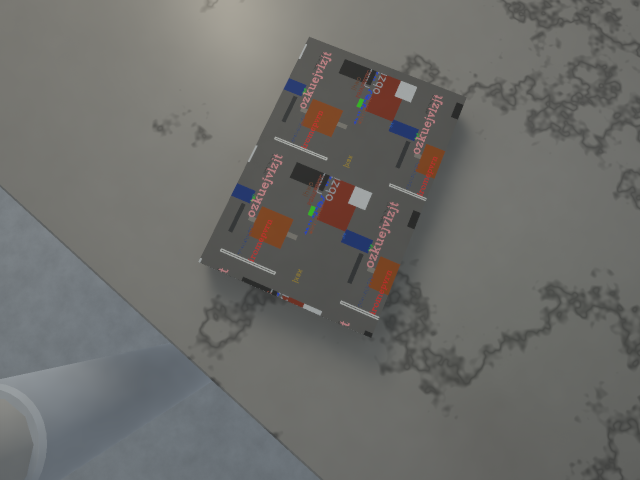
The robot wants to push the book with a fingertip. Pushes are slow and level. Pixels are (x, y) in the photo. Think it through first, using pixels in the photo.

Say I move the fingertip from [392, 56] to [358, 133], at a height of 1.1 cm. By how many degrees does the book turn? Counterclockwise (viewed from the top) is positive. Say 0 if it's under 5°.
Center of mass: [337, 181]
The line of the push goes through the center of mass.
That leaves almost no lever to turn it.
Answer: 0
